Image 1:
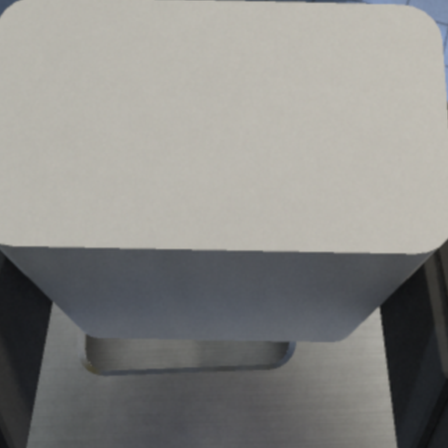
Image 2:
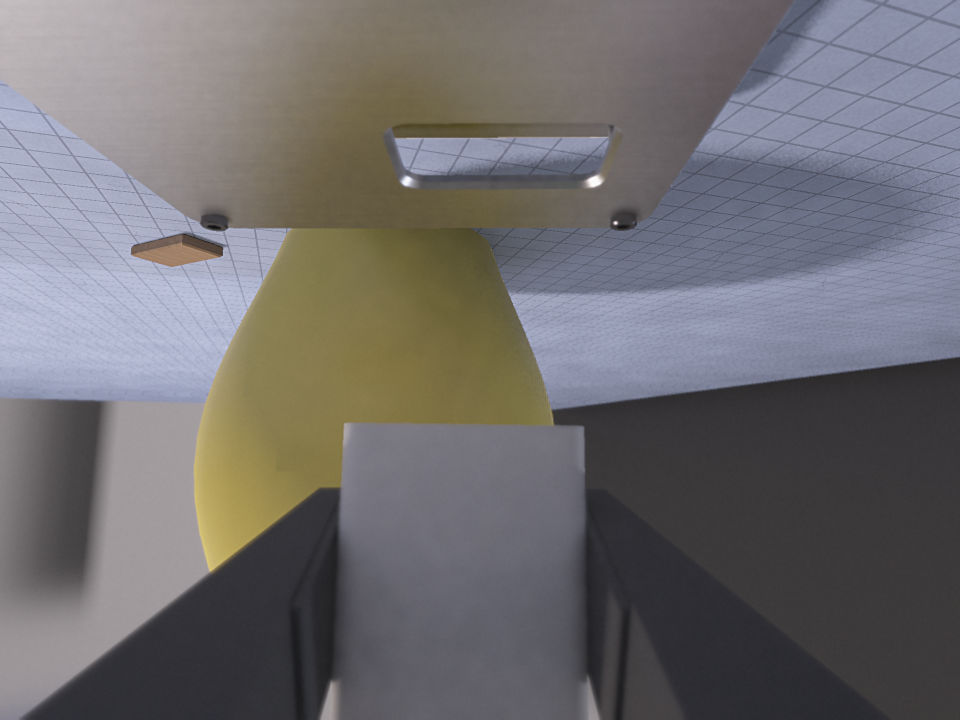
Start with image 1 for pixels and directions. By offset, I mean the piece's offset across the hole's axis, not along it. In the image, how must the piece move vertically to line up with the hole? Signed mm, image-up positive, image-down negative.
+3.5 mm
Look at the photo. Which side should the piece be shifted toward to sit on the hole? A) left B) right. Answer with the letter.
A
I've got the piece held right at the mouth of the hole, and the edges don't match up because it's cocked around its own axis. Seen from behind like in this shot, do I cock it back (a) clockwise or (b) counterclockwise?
b
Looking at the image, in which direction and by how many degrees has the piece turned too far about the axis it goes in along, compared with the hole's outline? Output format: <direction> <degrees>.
clockwise 3
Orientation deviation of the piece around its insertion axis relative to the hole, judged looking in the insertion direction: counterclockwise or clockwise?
clockwise
